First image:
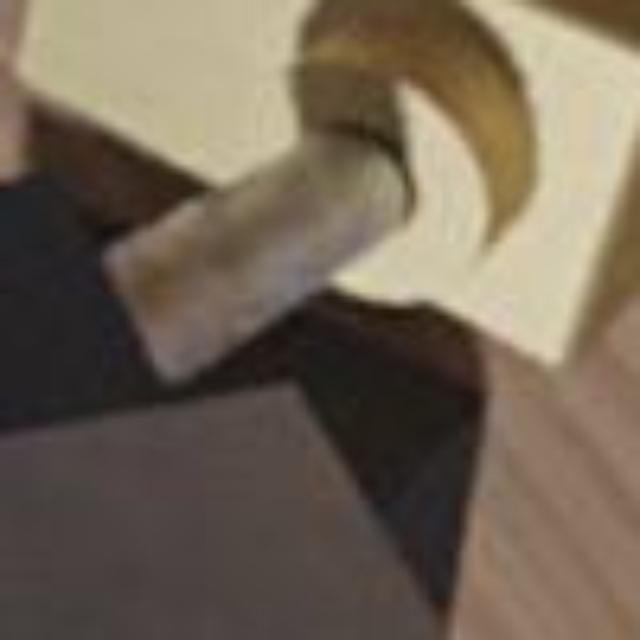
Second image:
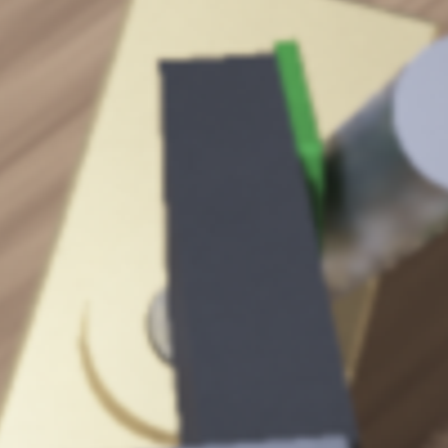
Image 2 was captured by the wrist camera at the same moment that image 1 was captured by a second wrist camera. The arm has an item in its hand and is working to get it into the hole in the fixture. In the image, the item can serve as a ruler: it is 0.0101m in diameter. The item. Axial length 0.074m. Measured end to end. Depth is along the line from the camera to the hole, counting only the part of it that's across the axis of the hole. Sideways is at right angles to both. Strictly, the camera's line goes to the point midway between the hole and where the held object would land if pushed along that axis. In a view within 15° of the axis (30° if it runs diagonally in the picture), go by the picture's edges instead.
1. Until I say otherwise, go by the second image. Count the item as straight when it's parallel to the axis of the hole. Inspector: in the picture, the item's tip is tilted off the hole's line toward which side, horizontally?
Left
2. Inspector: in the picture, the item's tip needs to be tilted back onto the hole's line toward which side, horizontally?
Right
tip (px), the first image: (347, 188)
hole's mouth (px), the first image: (358, 180)
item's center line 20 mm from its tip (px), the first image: (225, 264)
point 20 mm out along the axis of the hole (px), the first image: (238, 280)
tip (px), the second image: (203, 320)
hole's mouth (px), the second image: (201, 323)
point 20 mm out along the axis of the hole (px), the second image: (227, 285)
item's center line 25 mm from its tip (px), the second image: (271, 269)
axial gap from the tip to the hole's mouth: 1.8 mm
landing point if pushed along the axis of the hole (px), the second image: (201, 323)
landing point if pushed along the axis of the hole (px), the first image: (358, 180)
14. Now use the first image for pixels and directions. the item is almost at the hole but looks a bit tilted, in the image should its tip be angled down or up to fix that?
its tip should be angled up.
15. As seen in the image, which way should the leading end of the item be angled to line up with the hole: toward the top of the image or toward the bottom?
top
